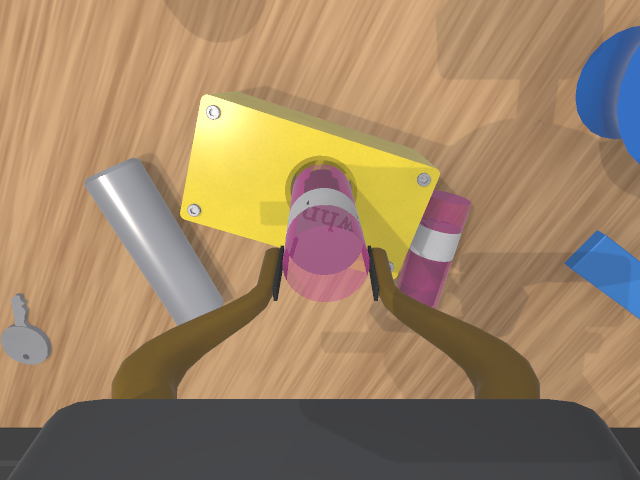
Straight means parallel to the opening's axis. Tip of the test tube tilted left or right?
Left
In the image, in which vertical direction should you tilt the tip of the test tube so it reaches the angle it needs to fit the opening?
Down
